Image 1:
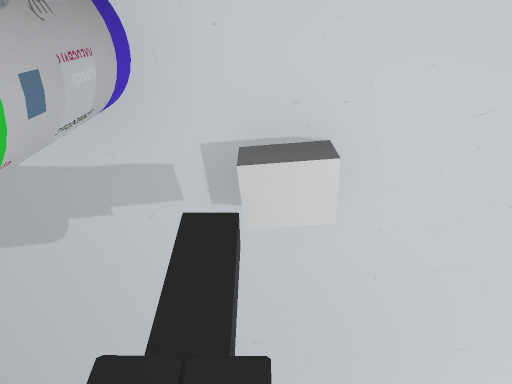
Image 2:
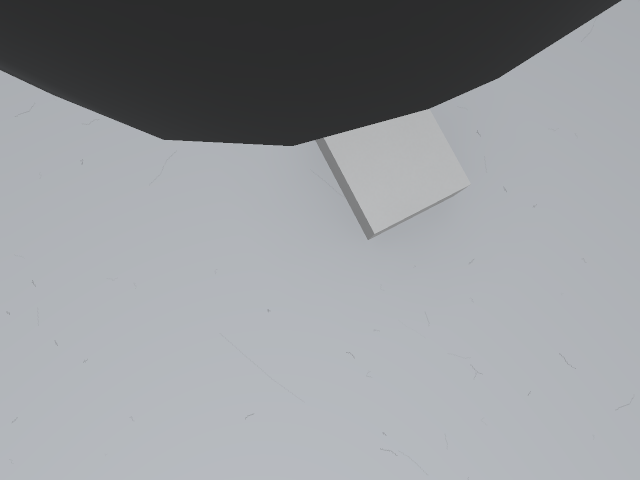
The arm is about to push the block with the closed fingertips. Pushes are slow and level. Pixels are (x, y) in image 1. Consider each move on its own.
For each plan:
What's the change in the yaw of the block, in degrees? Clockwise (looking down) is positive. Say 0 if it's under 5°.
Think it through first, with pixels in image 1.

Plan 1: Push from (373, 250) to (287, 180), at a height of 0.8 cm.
Center of mass: (287, 185)
Looking along the push, its line passes 0.1 cm right of the center of mass.
The fingertip meets that side 43° from head-on, so it slides along it, and the force ends up right of the center of mass.
That turns it counterclockwise.
Answer: -16

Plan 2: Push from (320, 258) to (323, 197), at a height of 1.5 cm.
Center of mass: (287, 185)
Looking along the push, its line passes 1.8 cm right of the center of mass.
Pushing on the right turns it counterclockwise.
Answer: -29
